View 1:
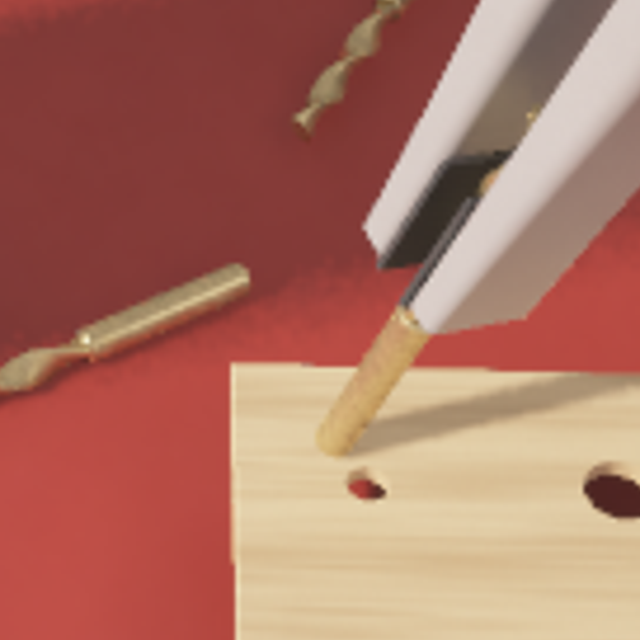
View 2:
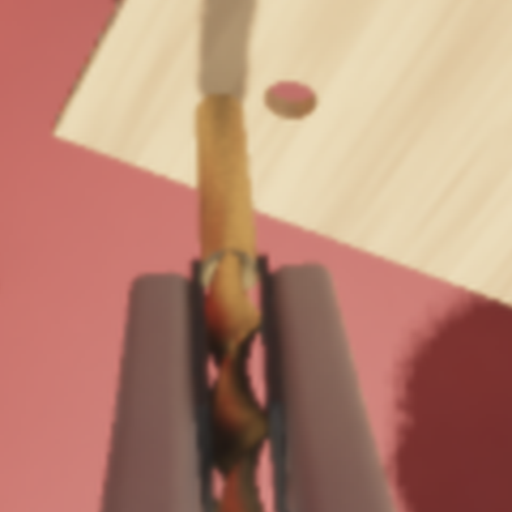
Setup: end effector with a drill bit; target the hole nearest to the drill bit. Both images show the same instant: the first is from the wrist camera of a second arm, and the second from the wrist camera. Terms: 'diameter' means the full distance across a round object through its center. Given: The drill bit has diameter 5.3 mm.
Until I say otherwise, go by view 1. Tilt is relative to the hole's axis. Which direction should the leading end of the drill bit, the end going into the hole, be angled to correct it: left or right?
right
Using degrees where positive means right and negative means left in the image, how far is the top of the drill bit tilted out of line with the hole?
17°
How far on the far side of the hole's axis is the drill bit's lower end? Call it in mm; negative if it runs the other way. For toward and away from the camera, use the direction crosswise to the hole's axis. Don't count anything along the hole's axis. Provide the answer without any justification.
5.0
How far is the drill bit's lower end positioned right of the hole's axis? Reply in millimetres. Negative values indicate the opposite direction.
-5.6
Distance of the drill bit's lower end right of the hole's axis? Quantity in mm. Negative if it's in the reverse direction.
-5.6
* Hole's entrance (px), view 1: [368, 483]
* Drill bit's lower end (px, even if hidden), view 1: [331, 443]
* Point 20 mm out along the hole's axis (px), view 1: [387, 384]
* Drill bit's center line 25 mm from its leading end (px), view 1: [409, 328]
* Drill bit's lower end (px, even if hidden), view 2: [219, 112]
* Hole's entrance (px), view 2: [290, 100]
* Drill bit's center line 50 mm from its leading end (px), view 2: [241, 446]
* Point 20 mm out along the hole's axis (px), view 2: [273, 251]
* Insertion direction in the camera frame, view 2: [0.12, -0.58, 0.80]
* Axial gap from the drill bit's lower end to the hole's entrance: 0.7 mm
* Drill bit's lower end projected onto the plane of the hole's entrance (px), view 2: [220, 107]
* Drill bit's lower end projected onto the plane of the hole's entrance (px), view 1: [330, 446]
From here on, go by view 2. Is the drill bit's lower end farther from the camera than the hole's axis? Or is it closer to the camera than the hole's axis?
Farther
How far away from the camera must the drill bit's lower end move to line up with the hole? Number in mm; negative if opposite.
-2.5
